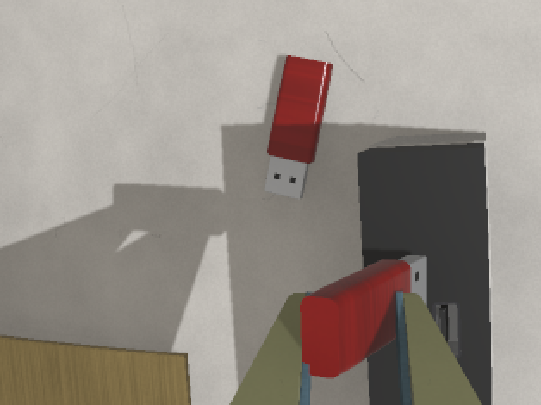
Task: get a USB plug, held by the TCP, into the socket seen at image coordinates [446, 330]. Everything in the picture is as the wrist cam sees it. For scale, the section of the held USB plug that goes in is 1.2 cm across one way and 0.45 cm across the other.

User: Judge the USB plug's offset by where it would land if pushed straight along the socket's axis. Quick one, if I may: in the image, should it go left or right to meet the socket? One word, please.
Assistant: right

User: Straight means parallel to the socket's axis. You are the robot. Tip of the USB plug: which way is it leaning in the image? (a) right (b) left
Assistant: a

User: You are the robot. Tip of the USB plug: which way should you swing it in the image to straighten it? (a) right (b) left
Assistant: b

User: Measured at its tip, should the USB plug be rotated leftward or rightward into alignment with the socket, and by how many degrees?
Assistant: Leftward, 17°

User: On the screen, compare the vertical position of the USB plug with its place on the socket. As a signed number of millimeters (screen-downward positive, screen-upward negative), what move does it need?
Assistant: +12.3 mm
